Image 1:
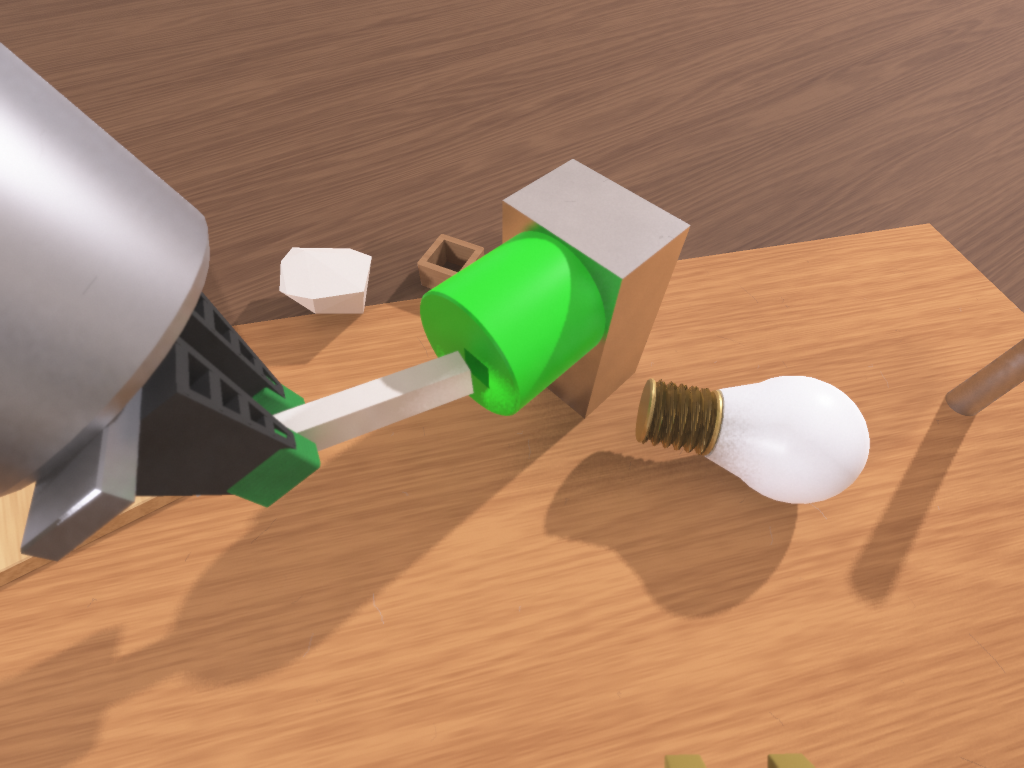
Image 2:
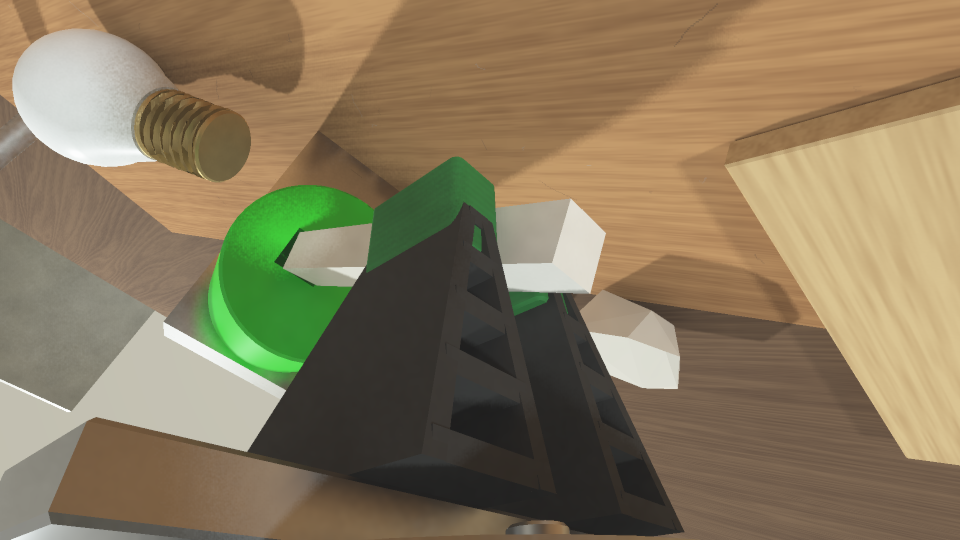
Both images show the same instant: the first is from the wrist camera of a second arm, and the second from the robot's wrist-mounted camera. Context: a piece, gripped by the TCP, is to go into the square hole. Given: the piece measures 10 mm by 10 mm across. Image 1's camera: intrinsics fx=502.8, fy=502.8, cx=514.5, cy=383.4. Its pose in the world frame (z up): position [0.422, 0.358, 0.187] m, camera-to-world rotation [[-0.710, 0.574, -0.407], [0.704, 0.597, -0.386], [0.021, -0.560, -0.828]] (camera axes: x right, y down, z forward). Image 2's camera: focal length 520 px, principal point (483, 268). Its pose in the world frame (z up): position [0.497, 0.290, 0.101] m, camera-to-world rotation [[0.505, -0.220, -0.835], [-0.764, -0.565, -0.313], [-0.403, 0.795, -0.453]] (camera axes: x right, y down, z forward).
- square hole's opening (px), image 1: (476, 368)
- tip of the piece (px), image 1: (465, 372)
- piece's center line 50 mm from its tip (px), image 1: (305, 430)
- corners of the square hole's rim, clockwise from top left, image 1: (463, 347), (488, 368), (489, 389), (466, 368)
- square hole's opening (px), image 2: (306, 257)
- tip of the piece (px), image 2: (308, 259)
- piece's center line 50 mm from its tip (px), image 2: (437, 253)
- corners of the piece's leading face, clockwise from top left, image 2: (299, 232), (332, 250), (317, 285), (282, 268)
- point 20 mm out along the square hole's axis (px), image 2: (325, 236)
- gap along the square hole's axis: 4 mm
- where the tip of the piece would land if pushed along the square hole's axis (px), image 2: (305, 263)
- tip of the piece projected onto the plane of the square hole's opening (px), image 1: (475, 364)
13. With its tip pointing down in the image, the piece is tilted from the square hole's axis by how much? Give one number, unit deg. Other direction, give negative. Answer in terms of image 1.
17
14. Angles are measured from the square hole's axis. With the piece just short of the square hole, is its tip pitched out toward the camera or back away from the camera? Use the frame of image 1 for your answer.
Out toward the camera
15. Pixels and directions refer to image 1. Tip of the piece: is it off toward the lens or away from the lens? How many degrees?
Toward the lens, 8°
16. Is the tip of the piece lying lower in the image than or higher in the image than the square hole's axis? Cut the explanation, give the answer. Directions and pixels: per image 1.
higher
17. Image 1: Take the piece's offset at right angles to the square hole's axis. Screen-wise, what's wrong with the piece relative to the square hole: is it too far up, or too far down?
It's too far up on the screen.
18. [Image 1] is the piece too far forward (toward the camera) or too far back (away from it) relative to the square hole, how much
too far forward, 1 mm
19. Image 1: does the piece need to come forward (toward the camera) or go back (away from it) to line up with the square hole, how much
back, 1 mm
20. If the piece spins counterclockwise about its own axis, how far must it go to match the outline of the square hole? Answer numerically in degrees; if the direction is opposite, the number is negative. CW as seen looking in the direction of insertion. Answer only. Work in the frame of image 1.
-11
